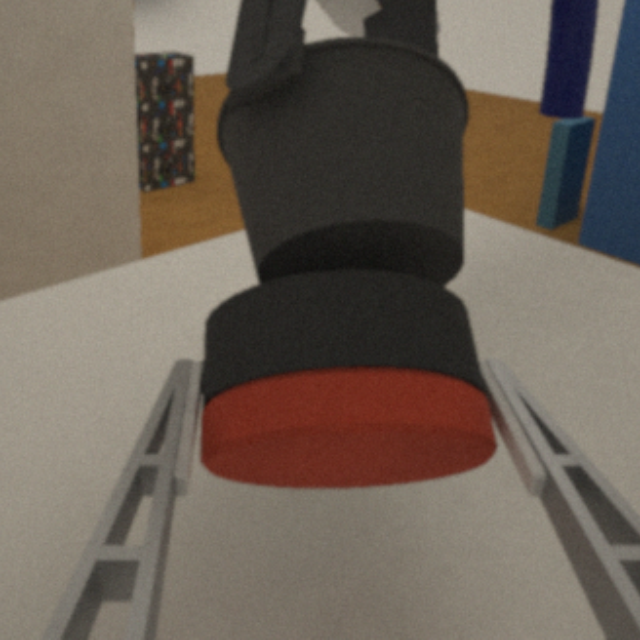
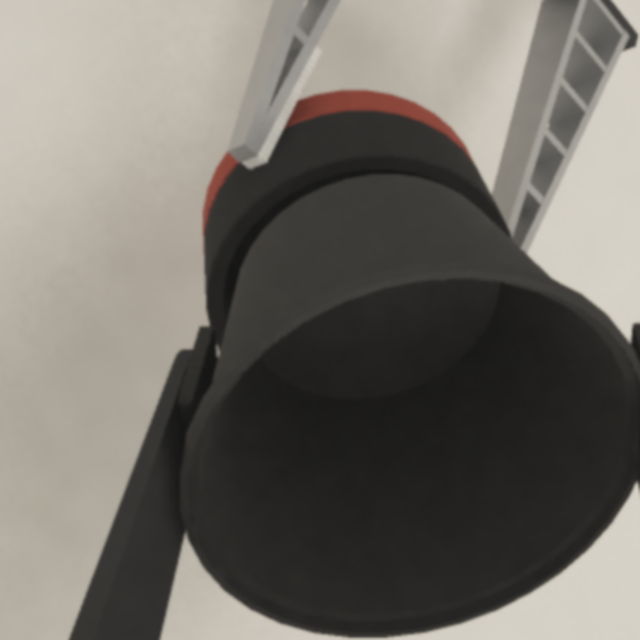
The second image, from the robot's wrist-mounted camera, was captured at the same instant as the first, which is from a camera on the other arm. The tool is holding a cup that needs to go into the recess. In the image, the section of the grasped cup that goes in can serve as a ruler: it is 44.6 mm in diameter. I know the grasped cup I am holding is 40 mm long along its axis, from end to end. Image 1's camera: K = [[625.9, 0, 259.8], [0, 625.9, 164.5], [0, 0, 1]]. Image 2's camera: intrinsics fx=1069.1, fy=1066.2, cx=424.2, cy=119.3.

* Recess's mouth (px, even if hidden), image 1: [334, 327]
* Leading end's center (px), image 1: [359, 272]
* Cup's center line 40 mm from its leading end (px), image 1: [340, 128]
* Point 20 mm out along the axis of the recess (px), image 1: [326, 243]
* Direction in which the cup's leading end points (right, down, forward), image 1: [0.03, 0.81, -0.58]
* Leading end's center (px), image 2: [373, 292]
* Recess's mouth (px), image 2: [366, 292]
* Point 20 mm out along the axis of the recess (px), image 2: [385, 365]
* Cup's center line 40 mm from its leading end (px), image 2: [425, 471]
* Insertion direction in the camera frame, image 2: [-0.21, -0.44, 0.88]
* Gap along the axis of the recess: 10.5 mm
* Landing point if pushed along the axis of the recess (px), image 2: [363, 257]
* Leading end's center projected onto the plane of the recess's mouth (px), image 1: [364, 318]

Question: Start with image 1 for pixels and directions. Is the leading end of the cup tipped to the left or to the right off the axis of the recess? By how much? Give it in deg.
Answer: Right, 0.7°

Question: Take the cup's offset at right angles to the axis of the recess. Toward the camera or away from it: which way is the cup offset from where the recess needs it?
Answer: Toward

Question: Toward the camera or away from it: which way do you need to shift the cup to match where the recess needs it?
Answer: Away

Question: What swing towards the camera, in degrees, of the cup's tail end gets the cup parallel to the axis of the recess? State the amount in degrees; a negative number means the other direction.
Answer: -0.2
